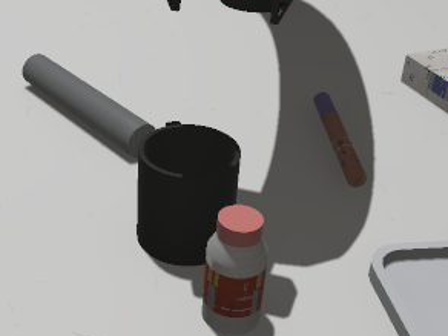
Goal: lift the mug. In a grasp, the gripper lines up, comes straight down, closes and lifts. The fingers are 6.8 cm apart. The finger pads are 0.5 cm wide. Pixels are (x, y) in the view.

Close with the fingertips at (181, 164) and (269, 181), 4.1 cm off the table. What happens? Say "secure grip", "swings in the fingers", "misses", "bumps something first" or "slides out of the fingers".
bumps something first
